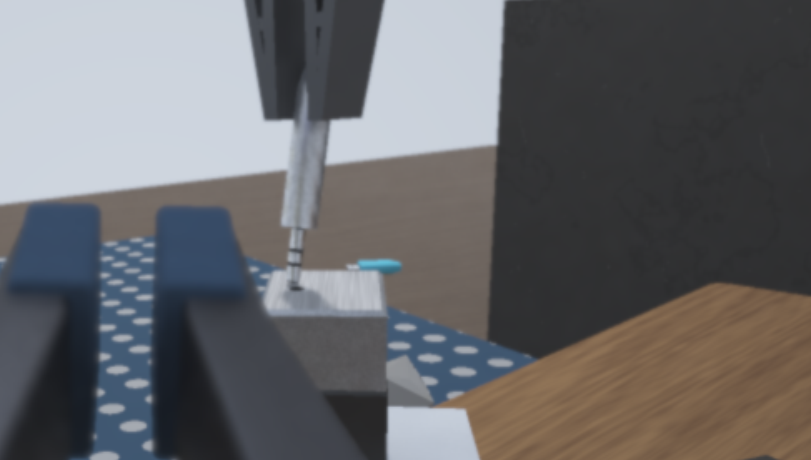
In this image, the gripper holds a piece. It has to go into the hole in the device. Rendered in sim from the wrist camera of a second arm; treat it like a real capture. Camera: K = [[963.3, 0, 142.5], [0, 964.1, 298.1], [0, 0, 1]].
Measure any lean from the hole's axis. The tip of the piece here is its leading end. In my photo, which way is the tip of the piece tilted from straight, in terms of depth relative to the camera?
Toward the camera

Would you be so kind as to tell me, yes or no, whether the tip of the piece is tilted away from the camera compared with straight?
No

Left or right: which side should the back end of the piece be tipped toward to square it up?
Left

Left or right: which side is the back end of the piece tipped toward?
Right

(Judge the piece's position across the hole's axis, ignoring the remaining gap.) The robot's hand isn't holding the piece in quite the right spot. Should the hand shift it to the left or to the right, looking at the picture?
It should shift it to the right.

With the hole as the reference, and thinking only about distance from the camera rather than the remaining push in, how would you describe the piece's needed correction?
Closer to the camera

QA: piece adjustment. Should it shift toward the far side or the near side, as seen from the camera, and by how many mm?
Near side, 4.6 mm

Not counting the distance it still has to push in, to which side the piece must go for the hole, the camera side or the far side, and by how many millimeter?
To the camera side, 4.6 mm.
